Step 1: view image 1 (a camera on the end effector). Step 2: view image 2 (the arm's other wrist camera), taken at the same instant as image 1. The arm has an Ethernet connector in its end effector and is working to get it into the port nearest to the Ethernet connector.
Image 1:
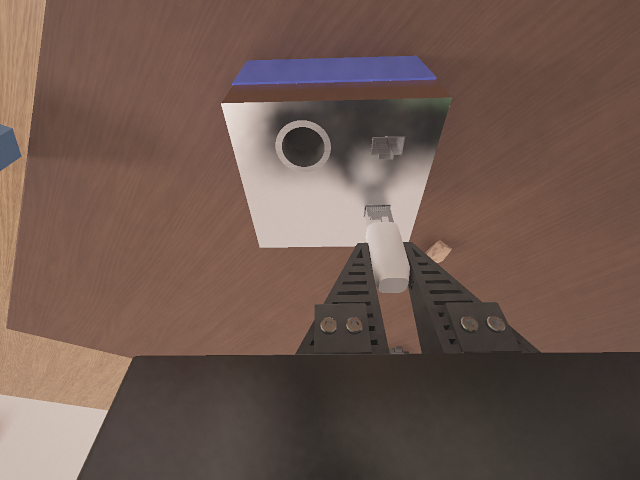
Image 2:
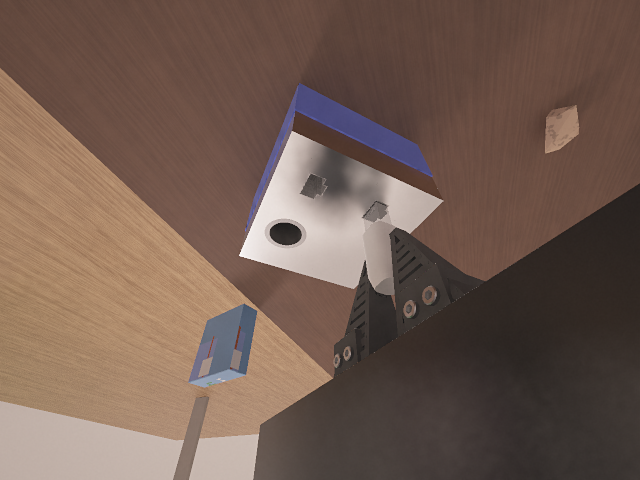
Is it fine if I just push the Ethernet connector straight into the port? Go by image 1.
Yes. It's lined up and straight, so guide it straight in.
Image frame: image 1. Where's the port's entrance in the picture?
(377, 210)
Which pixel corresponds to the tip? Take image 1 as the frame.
(377, 211)
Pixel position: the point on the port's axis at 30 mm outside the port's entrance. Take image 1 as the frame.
(386, 256)
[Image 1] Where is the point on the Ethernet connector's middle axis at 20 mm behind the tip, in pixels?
(383, 239)
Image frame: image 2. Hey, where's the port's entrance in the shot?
(374, 211)
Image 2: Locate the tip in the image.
(374, 212)
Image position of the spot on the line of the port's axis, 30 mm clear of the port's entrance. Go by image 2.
(384, 257)
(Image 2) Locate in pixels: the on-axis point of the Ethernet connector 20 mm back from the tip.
(380, 240)
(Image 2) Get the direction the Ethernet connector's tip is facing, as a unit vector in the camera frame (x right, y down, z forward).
[0.00, -0.72, 0.69]
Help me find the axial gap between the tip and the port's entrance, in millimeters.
0
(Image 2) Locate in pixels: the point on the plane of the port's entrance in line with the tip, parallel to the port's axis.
(374, 211)
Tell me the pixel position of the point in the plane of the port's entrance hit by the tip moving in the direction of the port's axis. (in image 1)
(377, 210)
